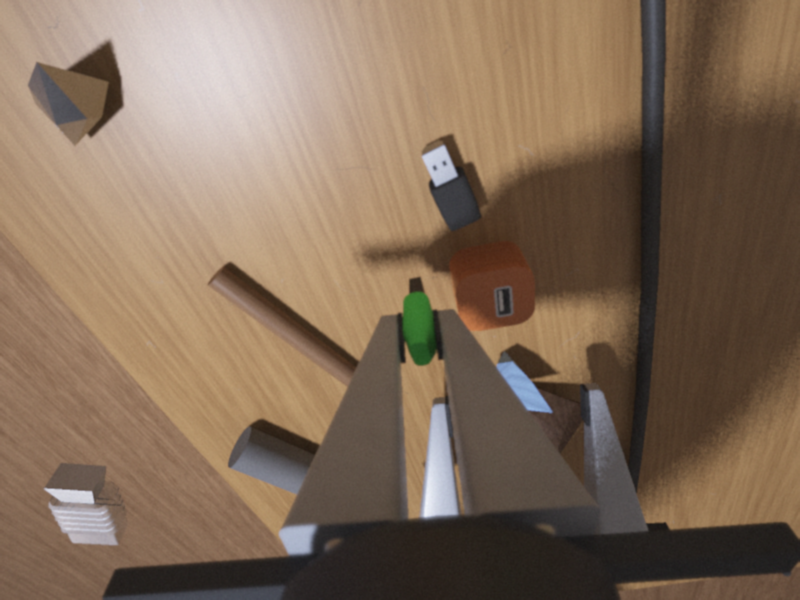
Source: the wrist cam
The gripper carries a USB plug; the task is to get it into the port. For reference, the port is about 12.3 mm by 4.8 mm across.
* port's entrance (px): (503, 301)
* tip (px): (418, 290)
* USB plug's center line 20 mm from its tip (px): (419, 323)
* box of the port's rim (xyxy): [496, 287, 511, 315]
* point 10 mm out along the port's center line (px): (509, 317)
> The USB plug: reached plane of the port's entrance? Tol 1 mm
yes
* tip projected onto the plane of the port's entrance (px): (418, 290)
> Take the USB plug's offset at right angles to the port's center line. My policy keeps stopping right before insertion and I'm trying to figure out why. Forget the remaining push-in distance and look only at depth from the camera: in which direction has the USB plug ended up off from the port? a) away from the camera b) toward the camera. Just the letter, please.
b
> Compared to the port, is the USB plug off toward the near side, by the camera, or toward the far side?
Toward the near side, 14.6 mm.
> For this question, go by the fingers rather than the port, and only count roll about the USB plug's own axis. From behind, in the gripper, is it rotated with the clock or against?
against
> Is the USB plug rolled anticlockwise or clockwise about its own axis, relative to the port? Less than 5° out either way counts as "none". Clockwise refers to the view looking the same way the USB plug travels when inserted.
none
